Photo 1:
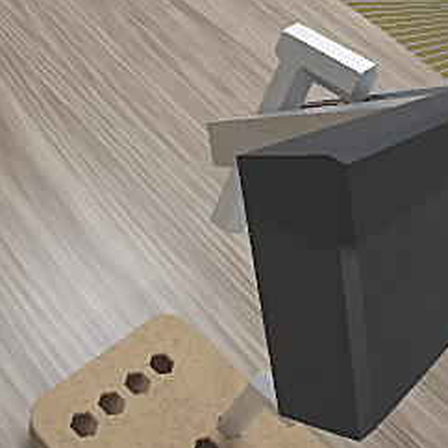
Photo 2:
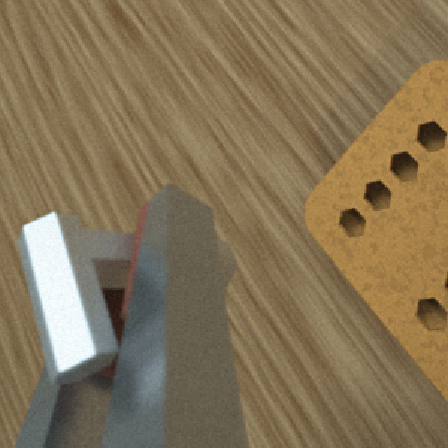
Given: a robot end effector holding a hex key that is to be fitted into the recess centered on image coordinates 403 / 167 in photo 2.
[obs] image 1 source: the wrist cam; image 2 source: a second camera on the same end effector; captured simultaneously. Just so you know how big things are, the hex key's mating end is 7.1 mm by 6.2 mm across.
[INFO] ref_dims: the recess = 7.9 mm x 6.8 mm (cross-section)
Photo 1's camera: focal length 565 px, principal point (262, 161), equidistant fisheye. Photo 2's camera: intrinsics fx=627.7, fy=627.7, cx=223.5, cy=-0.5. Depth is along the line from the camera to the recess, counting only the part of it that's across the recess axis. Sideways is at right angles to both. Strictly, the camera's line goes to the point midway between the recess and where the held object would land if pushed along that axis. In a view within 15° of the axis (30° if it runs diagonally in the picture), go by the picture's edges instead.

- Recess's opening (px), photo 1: (137, 382)
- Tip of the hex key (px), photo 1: (226, 224)
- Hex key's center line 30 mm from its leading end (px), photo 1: (296, 71)
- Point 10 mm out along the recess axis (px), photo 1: (146, 366)
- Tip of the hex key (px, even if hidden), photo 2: (219, 263)
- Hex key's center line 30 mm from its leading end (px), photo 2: (78, 258)
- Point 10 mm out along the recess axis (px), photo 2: (387, 172)
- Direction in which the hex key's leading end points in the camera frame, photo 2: [0.53, 0.34, 0.77]
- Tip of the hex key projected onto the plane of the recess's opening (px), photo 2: (399, 190)
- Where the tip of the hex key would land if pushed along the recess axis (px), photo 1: (133, 400)

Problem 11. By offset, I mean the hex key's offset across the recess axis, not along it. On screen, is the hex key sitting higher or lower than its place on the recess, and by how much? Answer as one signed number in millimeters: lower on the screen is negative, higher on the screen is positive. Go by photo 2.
-5 mm

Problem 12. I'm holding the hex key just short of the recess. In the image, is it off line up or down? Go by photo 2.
down

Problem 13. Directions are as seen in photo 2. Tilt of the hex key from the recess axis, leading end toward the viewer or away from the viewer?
Away

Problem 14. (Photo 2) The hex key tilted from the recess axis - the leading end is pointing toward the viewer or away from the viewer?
Away

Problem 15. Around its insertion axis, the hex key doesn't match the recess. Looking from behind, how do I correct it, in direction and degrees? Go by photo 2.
Counter-clockwise by 8°

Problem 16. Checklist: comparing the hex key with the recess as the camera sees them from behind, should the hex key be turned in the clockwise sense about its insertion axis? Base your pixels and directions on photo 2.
No

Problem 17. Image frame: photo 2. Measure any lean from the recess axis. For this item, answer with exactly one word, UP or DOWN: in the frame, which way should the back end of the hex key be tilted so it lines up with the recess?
DOWN

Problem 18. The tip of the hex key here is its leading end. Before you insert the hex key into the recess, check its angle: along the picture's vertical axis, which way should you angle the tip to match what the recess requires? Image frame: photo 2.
Up

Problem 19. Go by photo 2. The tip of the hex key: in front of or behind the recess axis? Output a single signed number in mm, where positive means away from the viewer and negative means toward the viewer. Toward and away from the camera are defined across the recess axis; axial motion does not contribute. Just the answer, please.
3

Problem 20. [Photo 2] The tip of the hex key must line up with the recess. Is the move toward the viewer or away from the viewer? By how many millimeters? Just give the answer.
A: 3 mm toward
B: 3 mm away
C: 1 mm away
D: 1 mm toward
A
